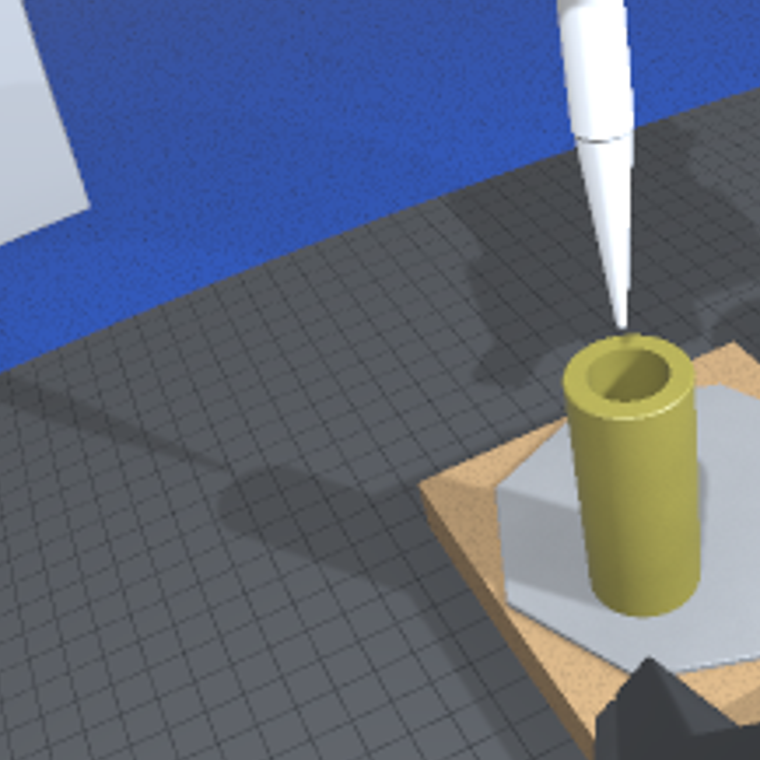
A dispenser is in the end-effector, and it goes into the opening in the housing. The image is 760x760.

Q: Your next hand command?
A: Shift the dispenser 6 mm nearer to the camera. Then guide it straight in.
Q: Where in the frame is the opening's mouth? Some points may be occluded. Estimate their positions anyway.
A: (628,374)
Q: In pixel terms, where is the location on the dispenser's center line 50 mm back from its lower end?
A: (599,95)
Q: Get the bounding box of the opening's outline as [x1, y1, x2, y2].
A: [586, 348, 670, 402]
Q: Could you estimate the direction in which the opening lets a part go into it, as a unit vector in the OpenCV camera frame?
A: [0.09, 0.76, 0.65]
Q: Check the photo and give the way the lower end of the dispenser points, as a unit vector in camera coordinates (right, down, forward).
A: [0.09, 0.76, 0.65]
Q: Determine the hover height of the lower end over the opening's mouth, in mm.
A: 8 mm
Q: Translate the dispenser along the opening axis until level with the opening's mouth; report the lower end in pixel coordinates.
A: (624,354)
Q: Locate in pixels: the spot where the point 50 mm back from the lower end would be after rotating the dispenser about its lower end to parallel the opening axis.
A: (600,95)
